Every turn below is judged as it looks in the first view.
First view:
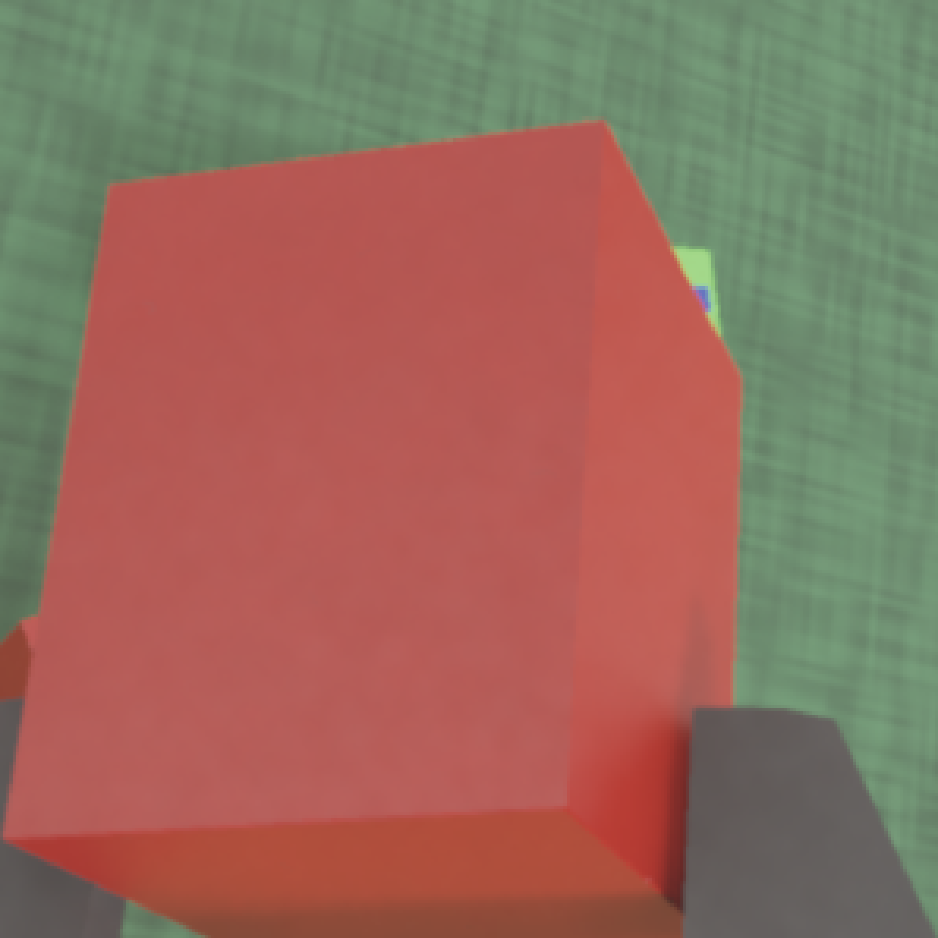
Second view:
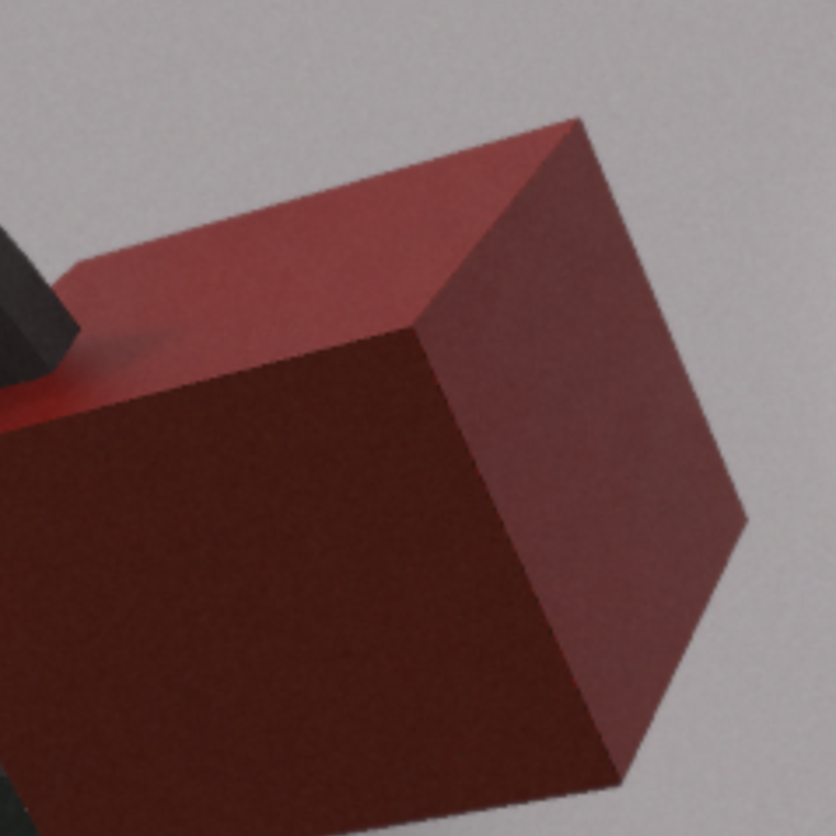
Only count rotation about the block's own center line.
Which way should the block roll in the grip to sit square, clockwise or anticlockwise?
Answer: Clockwise
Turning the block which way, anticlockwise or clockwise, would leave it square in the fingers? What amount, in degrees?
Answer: Clockwise, 14°
